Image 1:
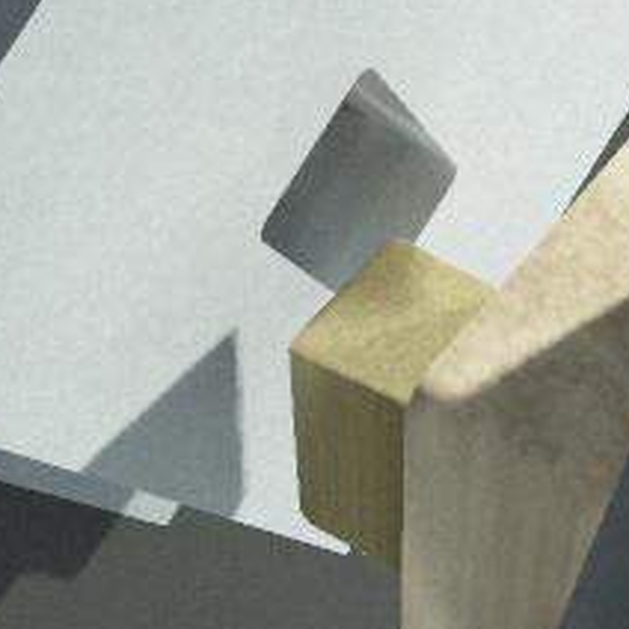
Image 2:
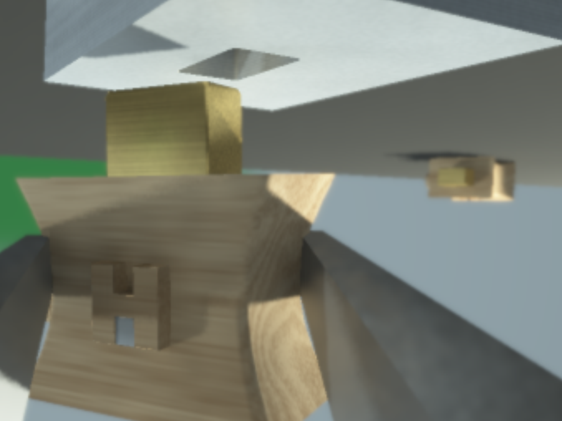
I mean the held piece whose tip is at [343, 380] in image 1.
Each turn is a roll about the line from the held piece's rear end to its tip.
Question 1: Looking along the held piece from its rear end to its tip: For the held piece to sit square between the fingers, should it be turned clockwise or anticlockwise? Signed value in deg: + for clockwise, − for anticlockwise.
+32
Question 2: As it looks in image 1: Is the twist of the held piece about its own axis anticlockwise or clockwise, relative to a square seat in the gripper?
Anticlockwise
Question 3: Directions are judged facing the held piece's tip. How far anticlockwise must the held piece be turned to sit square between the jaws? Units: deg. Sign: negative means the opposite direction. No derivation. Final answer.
+32
